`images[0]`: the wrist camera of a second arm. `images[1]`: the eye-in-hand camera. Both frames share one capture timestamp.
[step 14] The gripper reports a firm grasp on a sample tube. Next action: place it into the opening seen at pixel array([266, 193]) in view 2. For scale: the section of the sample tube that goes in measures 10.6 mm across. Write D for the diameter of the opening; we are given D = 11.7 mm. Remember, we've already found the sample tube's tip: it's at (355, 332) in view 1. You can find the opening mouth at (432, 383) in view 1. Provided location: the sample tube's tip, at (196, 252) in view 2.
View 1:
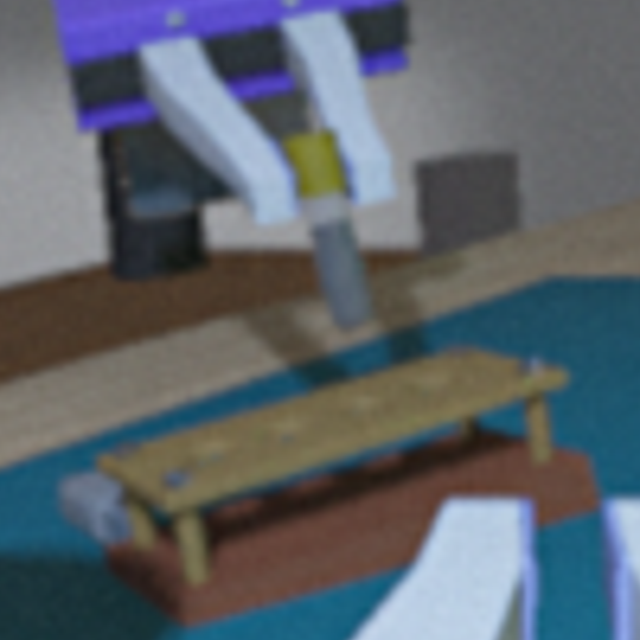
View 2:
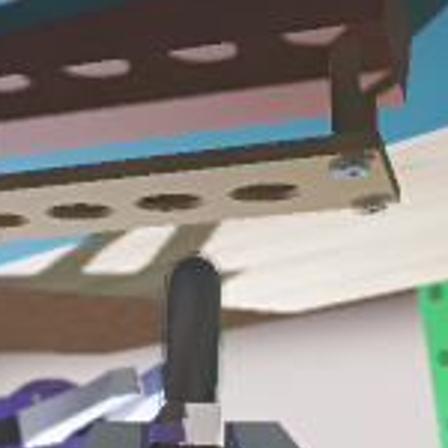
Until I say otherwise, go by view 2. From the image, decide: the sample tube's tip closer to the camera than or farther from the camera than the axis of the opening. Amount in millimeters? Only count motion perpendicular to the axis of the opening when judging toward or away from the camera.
Hard to tell from this view: somewhere between 18.0 mm closer and 8.0 mm closer. I'd look again from closer, or from another side.
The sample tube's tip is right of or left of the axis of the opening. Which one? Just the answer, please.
Left
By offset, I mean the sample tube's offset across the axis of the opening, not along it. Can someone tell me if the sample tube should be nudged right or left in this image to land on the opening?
It should be nudged right.
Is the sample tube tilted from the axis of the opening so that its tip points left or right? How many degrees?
4° right
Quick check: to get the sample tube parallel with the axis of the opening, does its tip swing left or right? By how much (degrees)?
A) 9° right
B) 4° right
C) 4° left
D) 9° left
C
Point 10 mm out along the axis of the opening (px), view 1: (426, 340)
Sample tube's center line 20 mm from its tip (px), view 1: (335, 248)
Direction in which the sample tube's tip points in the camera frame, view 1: [0.21, 0.95, 0.22]
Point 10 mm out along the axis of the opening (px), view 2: (268, 246)
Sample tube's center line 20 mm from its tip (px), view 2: (191, 367)
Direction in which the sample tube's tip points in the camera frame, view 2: [0.05, -0.99, 0.16]
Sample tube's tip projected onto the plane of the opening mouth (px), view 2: (193, 180)
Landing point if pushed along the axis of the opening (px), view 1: (364, 385)
